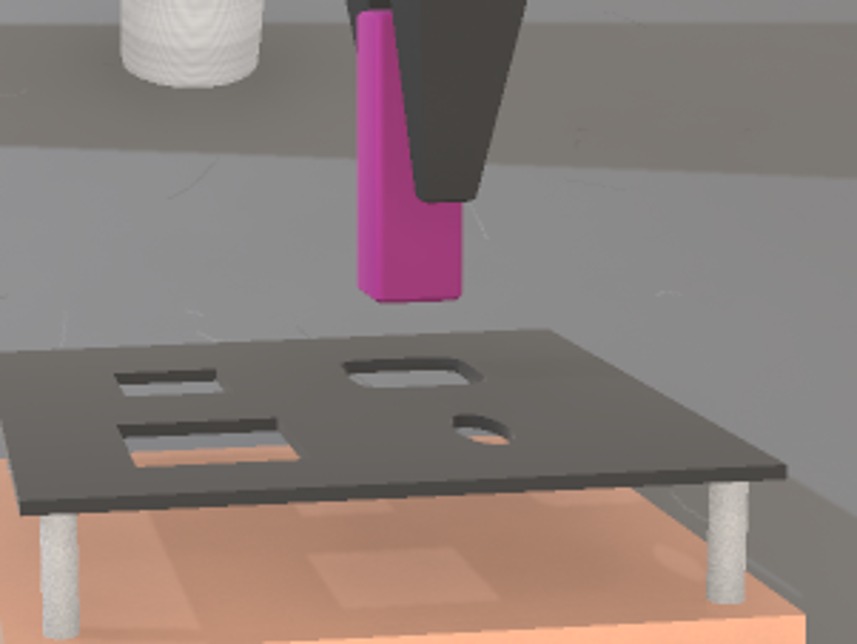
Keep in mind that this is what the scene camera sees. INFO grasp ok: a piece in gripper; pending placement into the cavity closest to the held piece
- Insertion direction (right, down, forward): [0.03, 0.98, 0.18]

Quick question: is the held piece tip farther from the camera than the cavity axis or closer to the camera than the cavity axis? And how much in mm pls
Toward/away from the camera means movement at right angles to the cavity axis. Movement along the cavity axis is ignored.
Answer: Can't tell exactly from this view: somewhere between 2.0 mm closer and 7.0 mm farther. I'd look again from closer, or from another side.
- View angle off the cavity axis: 78°
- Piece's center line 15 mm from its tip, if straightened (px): (409,206)
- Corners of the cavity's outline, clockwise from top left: (339,362), (452,357), (486,381), (366,387)

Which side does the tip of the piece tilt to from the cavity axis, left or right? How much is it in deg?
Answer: 0°
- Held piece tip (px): (408,295)
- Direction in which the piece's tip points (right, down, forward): [0.03, 0.98, 0.18]
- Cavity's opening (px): (410,371)
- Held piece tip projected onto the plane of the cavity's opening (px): (408,370)
